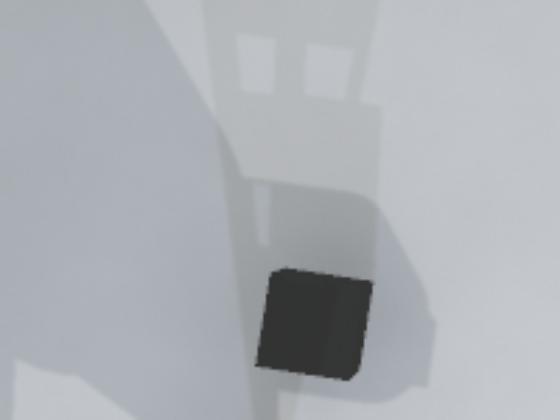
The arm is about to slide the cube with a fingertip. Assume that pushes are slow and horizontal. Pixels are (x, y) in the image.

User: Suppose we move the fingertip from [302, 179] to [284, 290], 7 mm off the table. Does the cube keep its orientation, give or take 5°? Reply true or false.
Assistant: false
